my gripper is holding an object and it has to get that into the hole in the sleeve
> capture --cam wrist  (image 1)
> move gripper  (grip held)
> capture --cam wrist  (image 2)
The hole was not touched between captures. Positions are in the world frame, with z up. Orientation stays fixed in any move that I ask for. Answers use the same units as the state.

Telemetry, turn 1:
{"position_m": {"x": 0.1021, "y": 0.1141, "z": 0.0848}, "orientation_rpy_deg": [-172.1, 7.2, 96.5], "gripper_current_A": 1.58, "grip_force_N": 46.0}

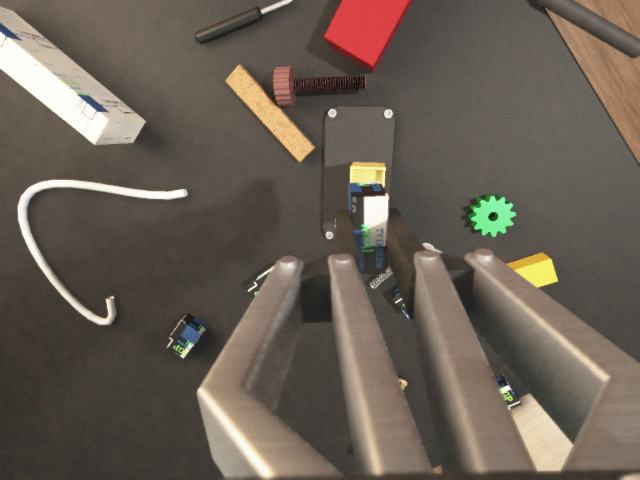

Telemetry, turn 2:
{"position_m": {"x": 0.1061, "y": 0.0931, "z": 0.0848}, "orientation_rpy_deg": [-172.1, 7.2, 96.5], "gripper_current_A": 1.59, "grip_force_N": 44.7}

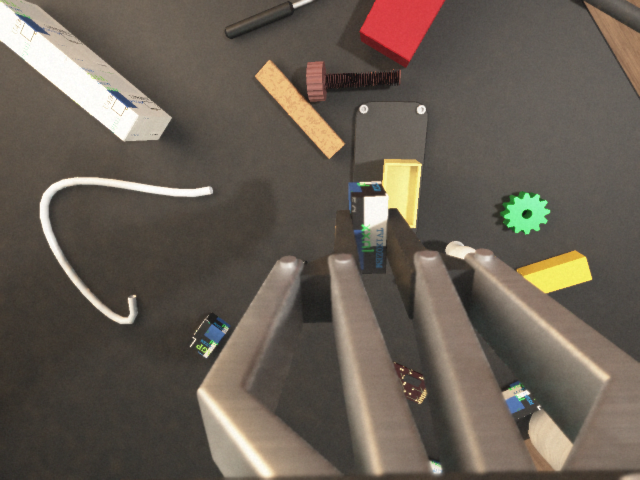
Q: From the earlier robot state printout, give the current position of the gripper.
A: {"x": 0.1061, "y": 0.0931, "z": 0.0848}
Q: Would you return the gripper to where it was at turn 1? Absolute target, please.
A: {"x": 0.1021, "y": 0.1141, "z": 0.0848}
